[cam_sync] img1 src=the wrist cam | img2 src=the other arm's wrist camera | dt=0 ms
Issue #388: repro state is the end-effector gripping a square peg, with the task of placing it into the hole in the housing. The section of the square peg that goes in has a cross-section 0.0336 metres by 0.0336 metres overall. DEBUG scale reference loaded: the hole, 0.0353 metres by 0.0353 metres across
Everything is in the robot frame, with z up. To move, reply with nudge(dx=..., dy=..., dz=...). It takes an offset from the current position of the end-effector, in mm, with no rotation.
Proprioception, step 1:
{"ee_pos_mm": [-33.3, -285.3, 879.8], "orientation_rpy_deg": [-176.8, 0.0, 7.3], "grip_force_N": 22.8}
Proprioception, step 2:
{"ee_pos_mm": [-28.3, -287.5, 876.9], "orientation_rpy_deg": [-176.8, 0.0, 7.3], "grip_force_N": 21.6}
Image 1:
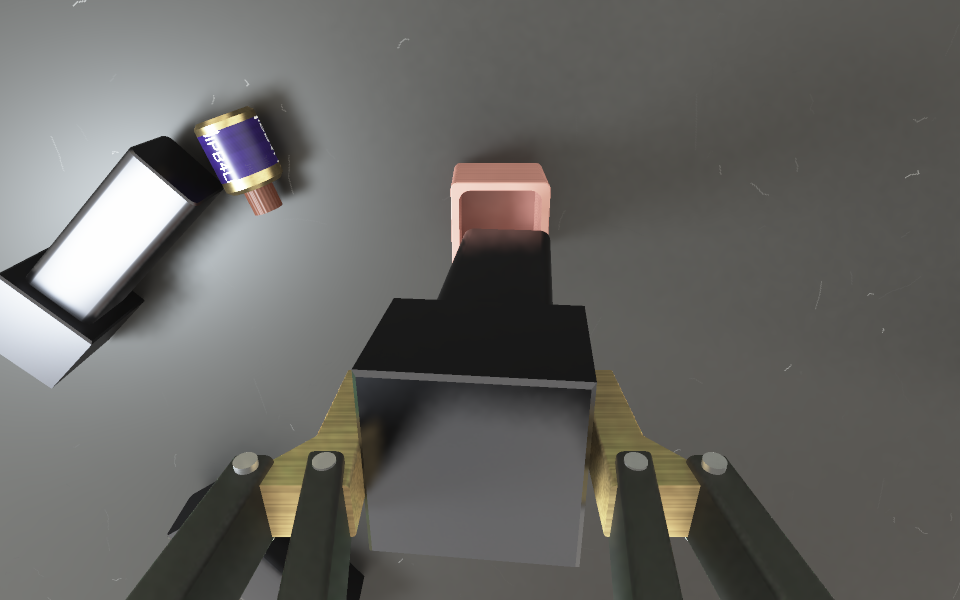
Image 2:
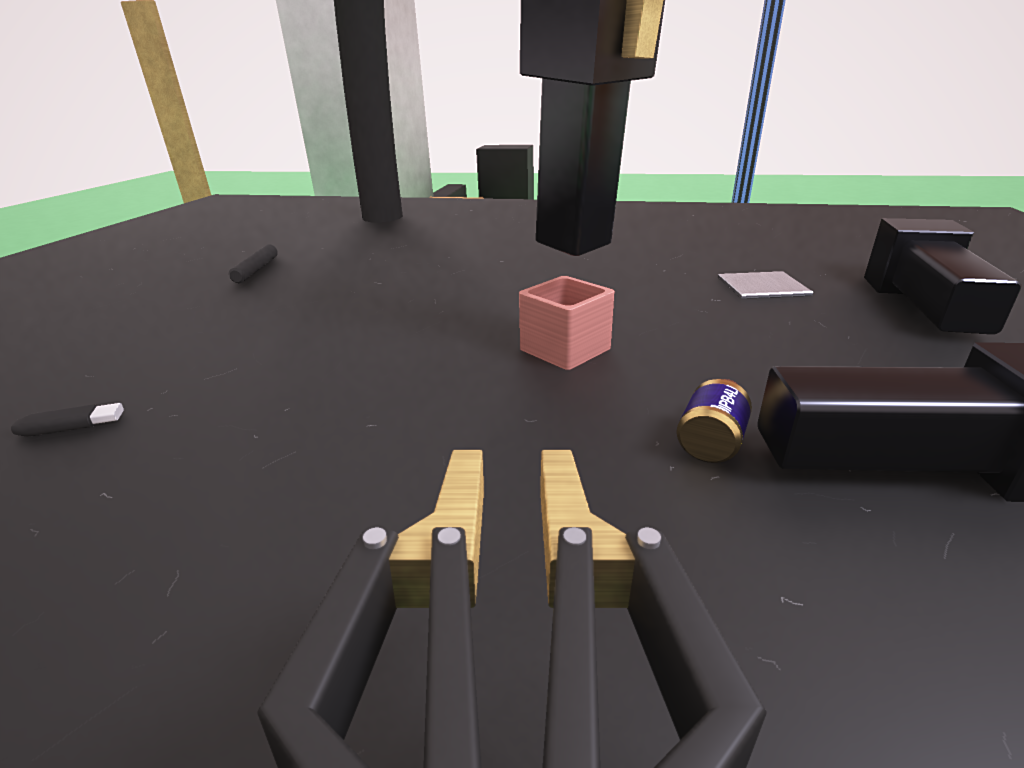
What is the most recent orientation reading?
[-176.8, 0.0, 7.3]
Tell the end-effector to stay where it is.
nudge(dx=0.0, dy=0.0, dz=0.0)
